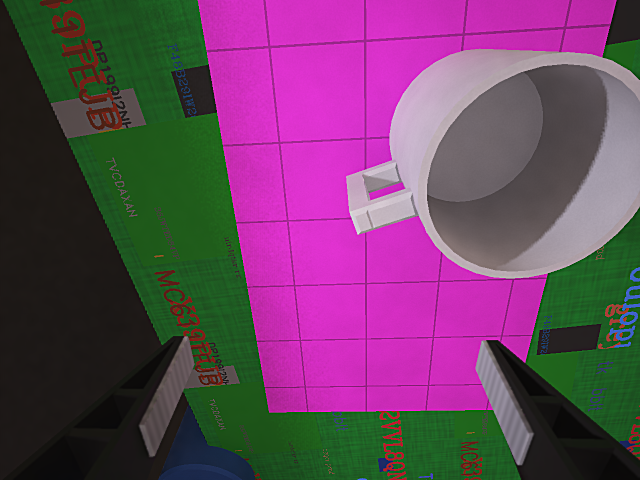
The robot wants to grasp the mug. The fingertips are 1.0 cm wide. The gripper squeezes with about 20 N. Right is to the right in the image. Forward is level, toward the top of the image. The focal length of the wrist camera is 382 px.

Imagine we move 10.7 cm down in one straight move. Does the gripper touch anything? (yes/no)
yes

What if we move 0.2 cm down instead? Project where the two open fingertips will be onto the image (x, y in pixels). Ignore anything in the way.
(193, 346) and (476, 349)

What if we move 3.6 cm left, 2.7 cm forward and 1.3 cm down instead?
(62, 240) and (345, 241)

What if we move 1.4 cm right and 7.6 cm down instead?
(278, 231) and (452, 231)

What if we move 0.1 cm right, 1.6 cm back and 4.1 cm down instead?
(235, 306) and (437, 308)
